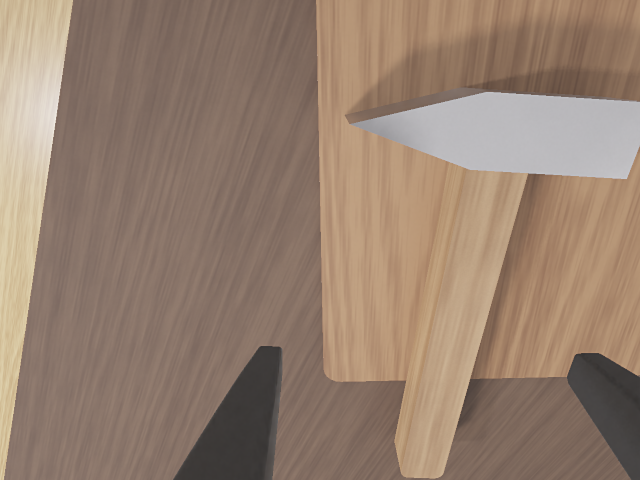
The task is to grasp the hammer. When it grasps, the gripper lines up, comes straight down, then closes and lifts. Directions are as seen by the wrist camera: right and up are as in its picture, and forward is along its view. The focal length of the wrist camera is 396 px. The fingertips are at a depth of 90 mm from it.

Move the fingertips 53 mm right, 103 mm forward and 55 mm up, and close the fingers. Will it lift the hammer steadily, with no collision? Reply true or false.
true

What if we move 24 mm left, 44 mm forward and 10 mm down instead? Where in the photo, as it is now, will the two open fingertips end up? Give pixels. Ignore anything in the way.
(224, 351) and (419, 355)

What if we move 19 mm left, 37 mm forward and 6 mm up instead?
(233, 304) and (438, 309)

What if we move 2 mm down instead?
(282, 367) and (570, 372)

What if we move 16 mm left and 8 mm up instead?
(213, 325) and (502, 331)

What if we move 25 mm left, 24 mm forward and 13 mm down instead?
(202, 381) and (430, 386)

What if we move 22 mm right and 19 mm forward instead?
(369, 338) and (605, 344)

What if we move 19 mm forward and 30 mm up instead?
(289, 229) and (526, 235)
